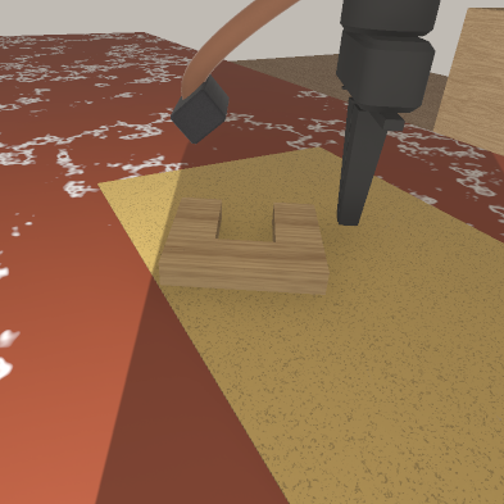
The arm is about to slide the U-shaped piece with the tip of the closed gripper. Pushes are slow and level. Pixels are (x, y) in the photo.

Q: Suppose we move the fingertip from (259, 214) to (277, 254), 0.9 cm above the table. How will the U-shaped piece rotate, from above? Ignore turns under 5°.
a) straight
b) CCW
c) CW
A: c
